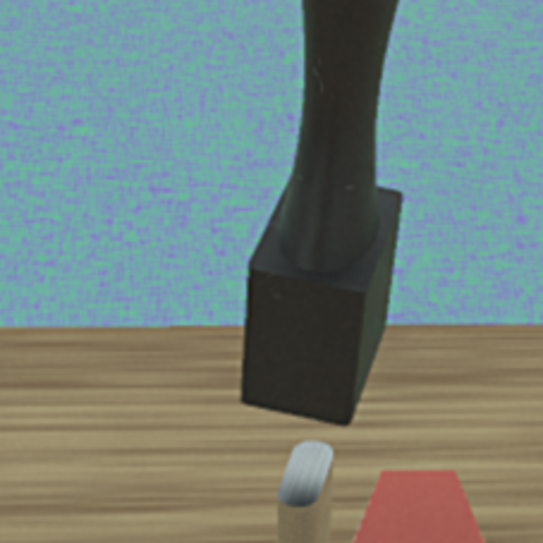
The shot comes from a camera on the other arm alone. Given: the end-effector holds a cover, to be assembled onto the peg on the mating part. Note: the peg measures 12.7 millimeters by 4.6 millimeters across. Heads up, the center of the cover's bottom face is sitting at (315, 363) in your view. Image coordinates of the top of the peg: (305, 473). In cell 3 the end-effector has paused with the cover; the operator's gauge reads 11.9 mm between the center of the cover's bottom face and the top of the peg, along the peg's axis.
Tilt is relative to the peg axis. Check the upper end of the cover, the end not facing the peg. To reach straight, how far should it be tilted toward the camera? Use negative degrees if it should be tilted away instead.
-3°
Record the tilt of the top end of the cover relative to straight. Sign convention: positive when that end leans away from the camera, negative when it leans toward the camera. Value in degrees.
-3°
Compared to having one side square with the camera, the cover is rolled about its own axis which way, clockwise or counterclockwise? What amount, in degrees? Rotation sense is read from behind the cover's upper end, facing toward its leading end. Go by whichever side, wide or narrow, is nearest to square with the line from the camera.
Clockwise, 10 degrees
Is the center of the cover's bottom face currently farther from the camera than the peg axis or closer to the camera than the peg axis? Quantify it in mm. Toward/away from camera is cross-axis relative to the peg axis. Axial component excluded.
Farther, 4 mm
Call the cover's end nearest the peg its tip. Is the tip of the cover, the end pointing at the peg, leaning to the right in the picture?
No
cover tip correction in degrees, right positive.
3
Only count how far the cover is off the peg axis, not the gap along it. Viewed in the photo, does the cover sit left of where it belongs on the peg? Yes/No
No
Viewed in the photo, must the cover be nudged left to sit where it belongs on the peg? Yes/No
Yes
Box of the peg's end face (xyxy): [277, 441, 333, 507]
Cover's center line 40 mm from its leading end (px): (349, 13)
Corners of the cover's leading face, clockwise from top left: (283, 302), (387, 324), (349, 430), (237, 405)
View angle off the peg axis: 53 degrees
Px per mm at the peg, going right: 8.8
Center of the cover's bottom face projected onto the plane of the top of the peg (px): (313, 452)
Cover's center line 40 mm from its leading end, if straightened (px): (324, 1)
